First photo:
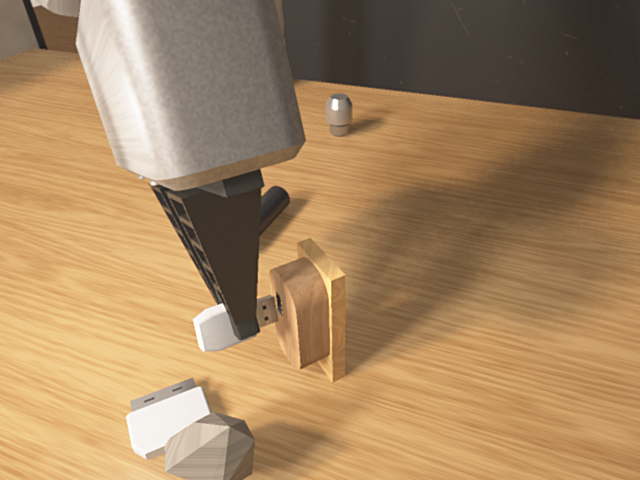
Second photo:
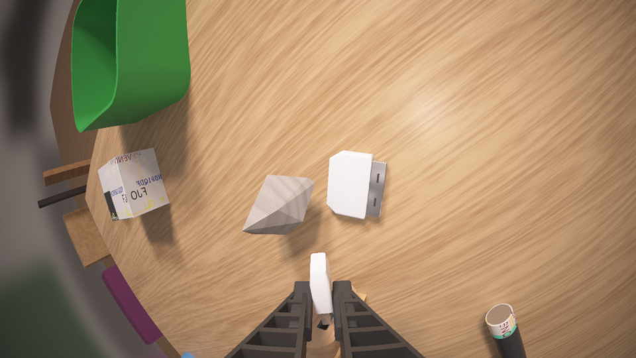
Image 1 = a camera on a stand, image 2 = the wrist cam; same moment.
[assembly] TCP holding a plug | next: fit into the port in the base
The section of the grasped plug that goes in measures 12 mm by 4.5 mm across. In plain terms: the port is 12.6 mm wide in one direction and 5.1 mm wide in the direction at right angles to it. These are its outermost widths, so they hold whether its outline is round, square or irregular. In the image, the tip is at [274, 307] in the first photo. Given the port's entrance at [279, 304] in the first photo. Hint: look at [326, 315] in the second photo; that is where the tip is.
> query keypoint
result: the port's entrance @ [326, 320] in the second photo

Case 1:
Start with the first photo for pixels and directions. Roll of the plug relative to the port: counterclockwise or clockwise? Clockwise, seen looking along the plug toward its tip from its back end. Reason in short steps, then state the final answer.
Across its tip, its midline runs from [272, 295] to [276, 319]
Matched to the port, that would run from [274, 297] to [273, 317]
So it's rolled about 23° counterclockwise
Final answer: counterclockwise

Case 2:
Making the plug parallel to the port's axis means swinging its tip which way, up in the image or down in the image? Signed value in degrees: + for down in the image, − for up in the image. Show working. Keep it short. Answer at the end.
Tip at [274, 307]
30 mm back along its center line: [212, 330]
If it were straight, that would be at [211, 333]
The difference has a component of 2.7 px up in the image
At about 2.35 px/mm, that's 2.7 / 2.35 = 1.1 mm
Its back end leans asin(1.1 / 30) = 2° that way, so its tip points down in the image
Final answer: -2

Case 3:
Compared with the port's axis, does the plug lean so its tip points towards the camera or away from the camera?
away
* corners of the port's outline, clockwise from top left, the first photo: [275, 290], [280, 297], [282, 317], [277, 310]
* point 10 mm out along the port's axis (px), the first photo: [259, 312]
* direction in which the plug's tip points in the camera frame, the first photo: [0.83, -0.25, 0.49]
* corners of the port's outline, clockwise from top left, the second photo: [325, 311], [335, 313], [326, 330], [316, 327]
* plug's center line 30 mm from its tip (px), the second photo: [319, 272]
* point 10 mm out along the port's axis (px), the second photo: [326, 306]
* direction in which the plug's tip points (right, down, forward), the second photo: [0.12, 0.93, 0.35]
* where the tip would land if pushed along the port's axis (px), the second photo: [326, 319]
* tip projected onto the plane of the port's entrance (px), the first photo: [279, 305]
